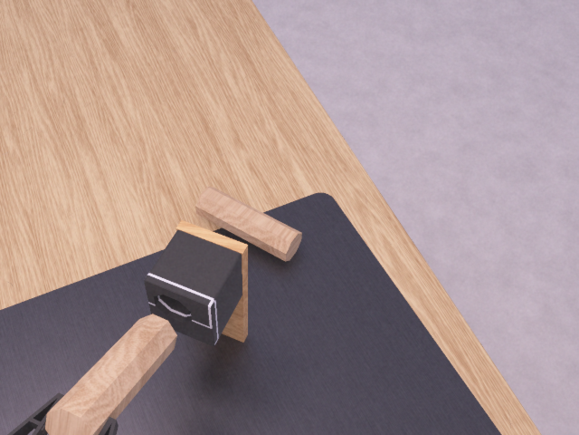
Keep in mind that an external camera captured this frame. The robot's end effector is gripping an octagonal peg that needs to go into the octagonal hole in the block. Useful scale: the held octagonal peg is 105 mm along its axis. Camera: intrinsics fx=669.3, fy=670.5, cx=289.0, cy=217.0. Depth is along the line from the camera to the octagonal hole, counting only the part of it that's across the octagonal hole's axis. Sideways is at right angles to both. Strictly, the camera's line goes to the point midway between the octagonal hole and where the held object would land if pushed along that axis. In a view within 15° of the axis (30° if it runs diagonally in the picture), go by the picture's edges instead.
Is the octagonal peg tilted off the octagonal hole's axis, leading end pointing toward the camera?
no
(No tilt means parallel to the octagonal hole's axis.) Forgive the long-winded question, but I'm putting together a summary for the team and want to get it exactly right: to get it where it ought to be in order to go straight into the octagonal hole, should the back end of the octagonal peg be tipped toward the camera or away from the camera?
Away
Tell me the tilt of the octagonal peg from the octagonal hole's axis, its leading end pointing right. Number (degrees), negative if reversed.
+7
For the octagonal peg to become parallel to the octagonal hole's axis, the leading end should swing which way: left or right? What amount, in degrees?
7° left
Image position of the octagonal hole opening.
(172,308)
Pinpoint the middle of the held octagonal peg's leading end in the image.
(156,333)
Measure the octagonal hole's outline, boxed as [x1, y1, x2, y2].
[153, 295, 191, 321]
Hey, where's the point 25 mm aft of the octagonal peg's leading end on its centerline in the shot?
(139,353)
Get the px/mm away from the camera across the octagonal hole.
0.6
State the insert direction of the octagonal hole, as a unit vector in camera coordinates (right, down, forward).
[0.39, -0.71, 0.59]
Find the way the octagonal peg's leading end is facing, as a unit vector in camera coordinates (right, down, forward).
[0.31, -0.38, 0.87]
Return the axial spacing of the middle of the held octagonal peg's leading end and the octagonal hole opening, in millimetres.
23
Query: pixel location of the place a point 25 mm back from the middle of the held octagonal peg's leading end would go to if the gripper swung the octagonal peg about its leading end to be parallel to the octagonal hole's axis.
(138,363)
